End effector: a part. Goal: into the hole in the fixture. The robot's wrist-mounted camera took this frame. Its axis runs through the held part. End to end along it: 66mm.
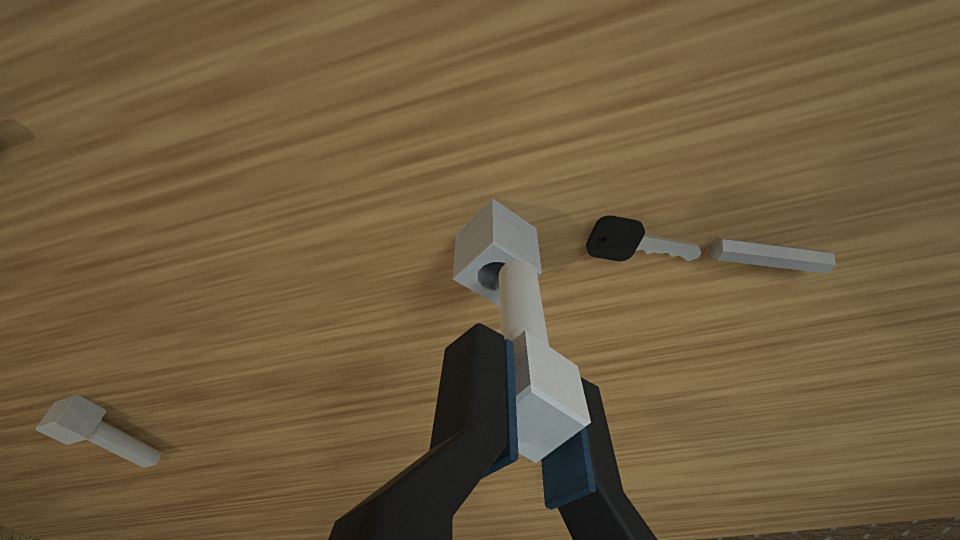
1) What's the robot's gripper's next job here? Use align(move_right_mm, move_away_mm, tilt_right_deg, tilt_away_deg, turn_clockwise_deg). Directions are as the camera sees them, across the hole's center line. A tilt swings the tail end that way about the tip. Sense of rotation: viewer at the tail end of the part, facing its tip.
align(-7.3, 6.4, -1, 13, 0)
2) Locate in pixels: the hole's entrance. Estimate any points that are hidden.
(496,277)
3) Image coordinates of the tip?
(517,275)
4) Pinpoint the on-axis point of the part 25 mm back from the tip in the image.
(522,319)
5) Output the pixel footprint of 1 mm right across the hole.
2.8
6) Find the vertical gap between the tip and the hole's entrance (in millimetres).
6.2 mm
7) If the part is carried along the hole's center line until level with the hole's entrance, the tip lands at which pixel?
(517,262)
